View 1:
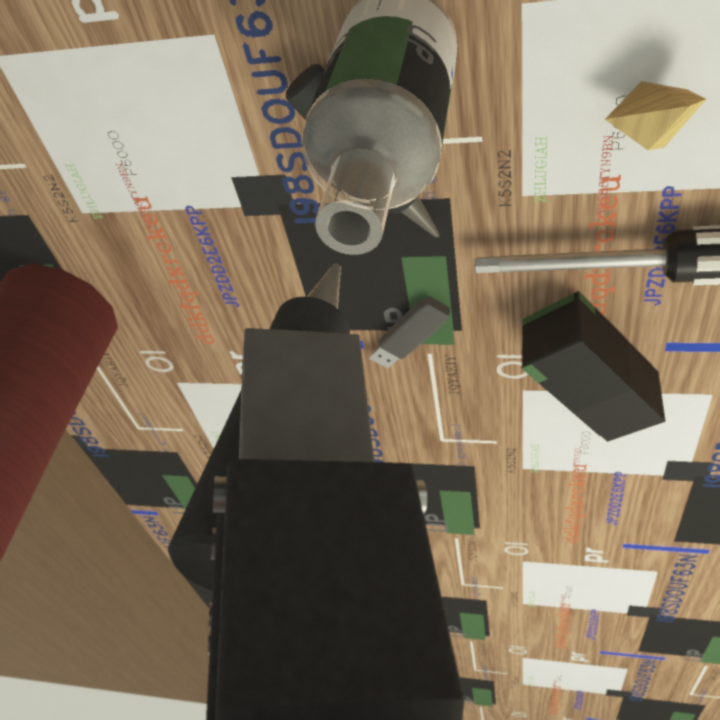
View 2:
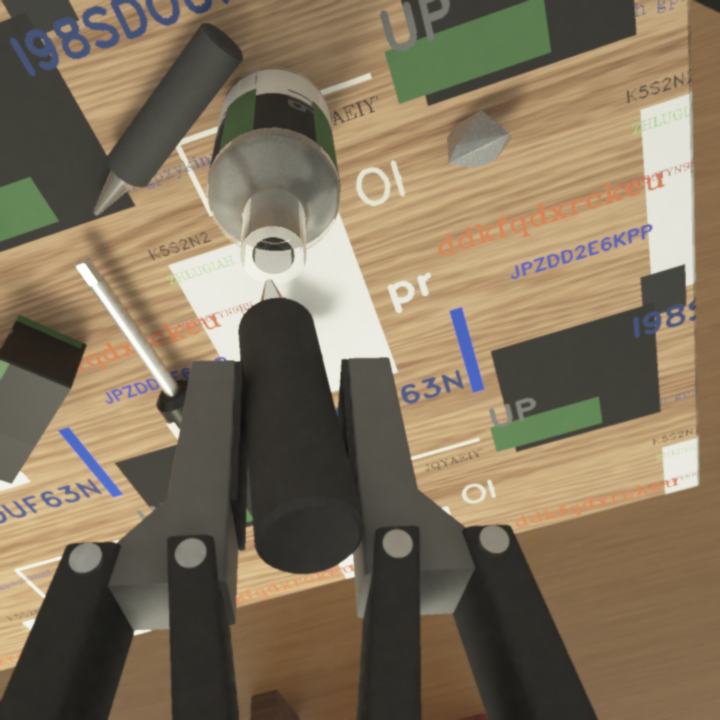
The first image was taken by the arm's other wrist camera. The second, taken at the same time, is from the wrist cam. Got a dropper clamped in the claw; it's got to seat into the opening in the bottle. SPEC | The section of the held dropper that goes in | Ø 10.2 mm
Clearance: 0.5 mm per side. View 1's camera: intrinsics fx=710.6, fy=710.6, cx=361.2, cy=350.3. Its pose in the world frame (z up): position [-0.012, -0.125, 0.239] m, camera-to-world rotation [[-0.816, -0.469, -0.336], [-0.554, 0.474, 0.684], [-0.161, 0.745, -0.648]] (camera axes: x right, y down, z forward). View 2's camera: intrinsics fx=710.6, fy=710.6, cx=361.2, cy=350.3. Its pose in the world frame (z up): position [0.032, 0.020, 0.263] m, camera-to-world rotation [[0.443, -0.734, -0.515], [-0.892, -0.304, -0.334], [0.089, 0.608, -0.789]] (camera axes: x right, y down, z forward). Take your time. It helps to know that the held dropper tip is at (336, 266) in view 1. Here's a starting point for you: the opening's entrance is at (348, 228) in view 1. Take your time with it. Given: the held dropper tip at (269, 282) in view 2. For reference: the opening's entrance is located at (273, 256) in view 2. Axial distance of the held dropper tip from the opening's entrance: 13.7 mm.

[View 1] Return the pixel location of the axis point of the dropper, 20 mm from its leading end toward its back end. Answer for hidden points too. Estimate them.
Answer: (315, 318)
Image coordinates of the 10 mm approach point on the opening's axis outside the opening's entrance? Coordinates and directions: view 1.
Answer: (341, 254)
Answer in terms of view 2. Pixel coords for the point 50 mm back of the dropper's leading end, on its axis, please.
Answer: (289, 407)
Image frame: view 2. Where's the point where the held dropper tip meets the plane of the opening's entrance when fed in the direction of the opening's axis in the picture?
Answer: (269, 254)
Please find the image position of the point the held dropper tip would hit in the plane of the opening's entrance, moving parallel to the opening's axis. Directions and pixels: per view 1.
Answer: (346, 230)
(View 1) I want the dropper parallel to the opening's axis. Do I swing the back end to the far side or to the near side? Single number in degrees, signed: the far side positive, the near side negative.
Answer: +5.1
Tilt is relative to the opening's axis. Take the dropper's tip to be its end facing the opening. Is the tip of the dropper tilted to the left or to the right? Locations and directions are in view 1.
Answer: The tip is tilted to the right.
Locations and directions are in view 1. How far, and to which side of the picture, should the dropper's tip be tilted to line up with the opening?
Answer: 3.9° to the left
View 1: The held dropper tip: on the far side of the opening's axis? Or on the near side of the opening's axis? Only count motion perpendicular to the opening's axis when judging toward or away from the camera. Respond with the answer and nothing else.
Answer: far side
